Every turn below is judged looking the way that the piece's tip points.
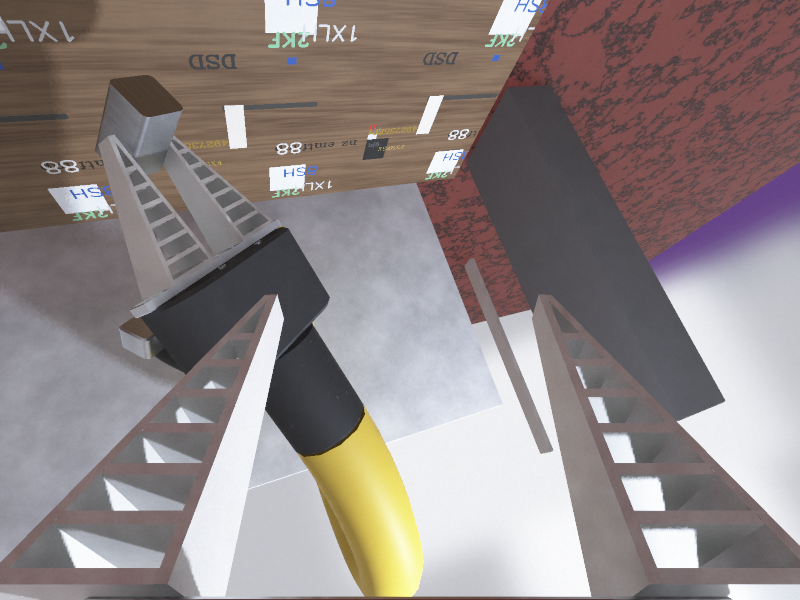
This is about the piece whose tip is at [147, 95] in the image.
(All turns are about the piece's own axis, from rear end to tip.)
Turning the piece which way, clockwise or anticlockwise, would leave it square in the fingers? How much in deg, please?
3° clockwise
